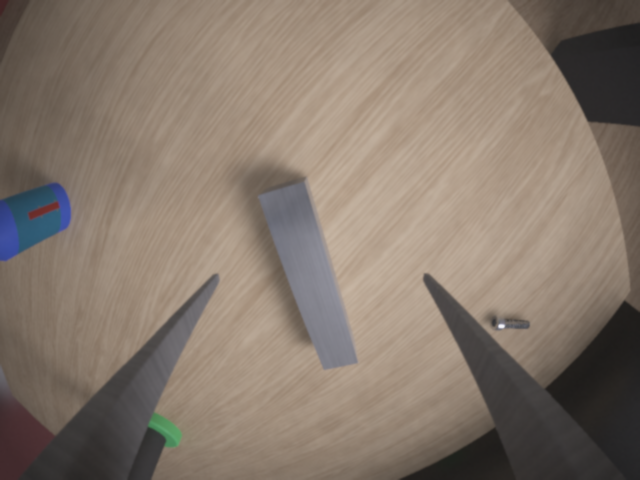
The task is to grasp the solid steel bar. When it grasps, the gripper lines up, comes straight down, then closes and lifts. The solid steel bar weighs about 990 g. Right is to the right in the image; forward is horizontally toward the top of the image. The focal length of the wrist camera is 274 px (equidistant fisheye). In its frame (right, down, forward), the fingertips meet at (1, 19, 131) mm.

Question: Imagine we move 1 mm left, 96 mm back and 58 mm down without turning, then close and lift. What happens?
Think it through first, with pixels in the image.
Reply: Open fingertips: (259, 344) and (380, 343)
Their height above the table: 17 mm
Way in: clear.
The fingers overlap it by 11 mm from their tips.
Width at the pads: 31 mm
Once gripped, the pads press on it about 10° from head-on.
Weight: about 990 g
Center of mass: (316, 284), 60 mm horizontally from the middle of where it's gripped
That's more twist than the pads can resist.
Answer: It swings in the fingers, since they grip too far from its center of mass.
